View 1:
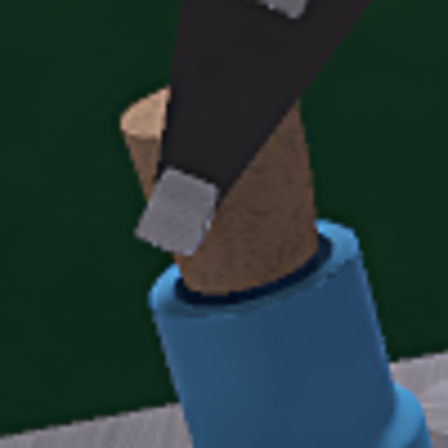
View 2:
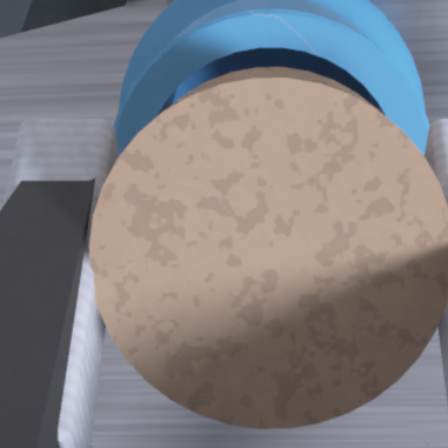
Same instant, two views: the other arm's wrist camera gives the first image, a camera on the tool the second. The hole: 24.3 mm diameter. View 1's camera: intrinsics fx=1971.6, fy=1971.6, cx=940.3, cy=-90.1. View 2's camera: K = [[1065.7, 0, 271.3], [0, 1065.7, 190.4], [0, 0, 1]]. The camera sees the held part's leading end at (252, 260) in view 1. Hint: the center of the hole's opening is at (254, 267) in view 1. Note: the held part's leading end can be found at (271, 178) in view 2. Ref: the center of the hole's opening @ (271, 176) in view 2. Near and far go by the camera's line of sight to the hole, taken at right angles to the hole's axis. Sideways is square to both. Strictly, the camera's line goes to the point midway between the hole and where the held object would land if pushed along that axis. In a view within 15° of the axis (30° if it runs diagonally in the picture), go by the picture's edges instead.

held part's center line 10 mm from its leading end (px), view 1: (235, 202)
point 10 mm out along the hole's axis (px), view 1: (238, 209)
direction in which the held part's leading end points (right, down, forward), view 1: [0.15, 0.94, 0.30]
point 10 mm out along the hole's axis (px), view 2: (271, 200)
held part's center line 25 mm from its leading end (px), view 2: (271, 251)
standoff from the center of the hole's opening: 1 mm
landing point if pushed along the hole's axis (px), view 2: (271, 176)
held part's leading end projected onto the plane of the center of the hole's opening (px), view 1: (254, 267)
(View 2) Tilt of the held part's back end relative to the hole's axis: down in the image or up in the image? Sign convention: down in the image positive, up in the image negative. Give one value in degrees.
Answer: 0
